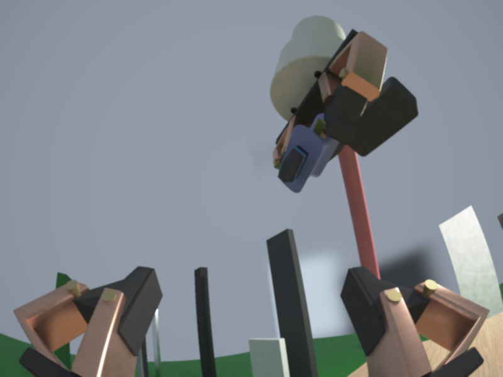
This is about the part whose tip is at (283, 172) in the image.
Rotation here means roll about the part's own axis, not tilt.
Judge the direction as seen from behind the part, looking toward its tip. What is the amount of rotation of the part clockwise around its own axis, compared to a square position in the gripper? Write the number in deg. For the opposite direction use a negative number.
14
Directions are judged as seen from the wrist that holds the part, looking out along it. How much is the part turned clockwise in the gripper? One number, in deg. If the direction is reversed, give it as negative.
14
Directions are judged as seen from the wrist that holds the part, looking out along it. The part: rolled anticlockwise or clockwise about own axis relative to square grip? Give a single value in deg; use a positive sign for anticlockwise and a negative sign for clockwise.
-14
